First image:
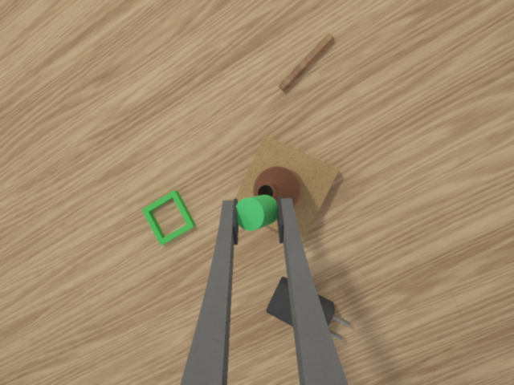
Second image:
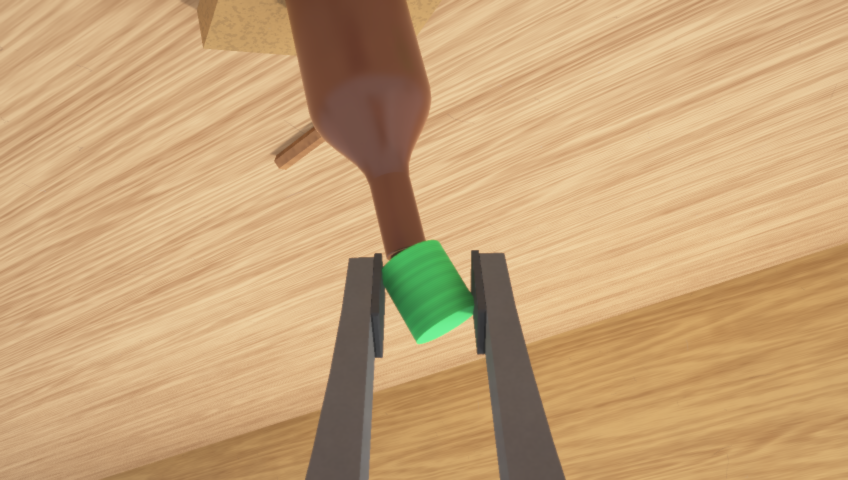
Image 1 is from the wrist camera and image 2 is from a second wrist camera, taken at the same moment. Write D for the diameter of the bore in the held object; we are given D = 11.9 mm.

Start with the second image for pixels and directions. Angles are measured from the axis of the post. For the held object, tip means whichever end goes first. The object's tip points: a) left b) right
a
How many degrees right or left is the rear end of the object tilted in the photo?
16.3° right.
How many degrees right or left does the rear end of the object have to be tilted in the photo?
16.3° left.
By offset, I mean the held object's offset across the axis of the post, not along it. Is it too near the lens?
Yes
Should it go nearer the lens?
No
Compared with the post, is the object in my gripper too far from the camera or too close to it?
It's too close to the camera.
